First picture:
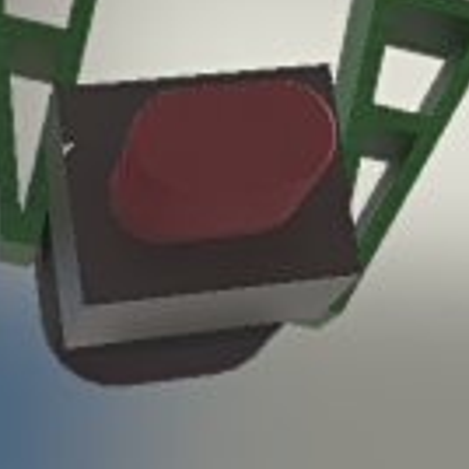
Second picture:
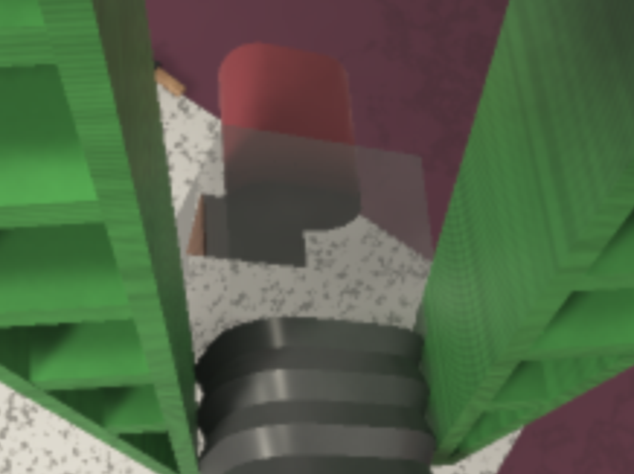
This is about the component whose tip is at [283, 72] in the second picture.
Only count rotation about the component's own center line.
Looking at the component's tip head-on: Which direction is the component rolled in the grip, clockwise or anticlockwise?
anticlockwise
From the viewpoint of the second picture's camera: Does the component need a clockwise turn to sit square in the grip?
no
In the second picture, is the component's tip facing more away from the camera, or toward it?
away
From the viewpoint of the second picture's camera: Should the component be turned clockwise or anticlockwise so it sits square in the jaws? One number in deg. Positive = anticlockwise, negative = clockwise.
19
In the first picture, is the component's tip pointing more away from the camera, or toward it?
toward
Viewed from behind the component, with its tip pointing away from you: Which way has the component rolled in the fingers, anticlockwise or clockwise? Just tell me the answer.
clockwise
